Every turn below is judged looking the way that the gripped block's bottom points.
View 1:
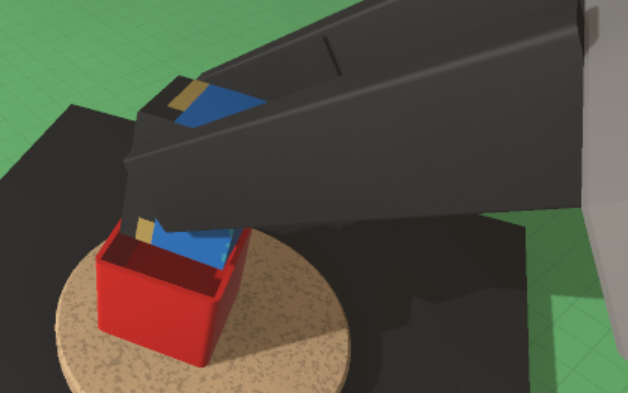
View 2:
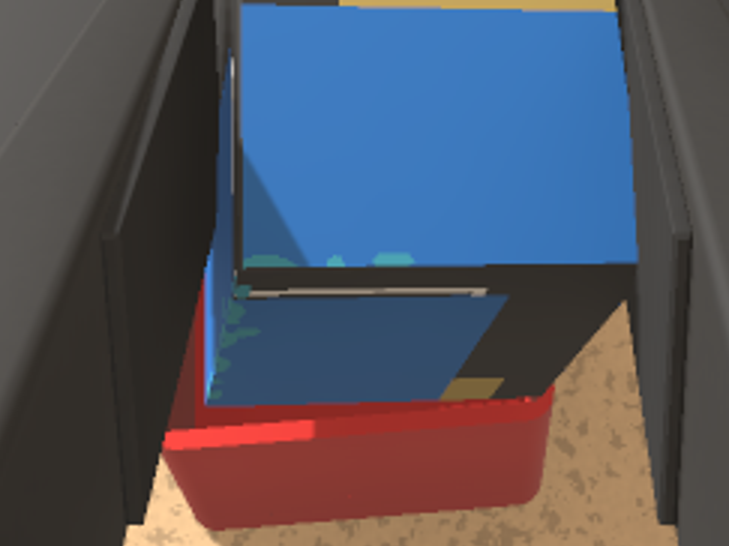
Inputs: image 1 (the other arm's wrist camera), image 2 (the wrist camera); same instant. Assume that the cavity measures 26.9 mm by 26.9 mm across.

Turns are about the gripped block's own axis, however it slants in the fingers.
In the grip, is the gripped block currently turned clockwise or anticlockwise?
Anticlockwise

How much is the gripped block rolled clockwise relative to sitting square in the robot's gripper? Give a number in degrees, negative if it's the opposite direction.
-4

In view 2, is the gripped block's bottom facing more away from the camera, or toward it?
Away
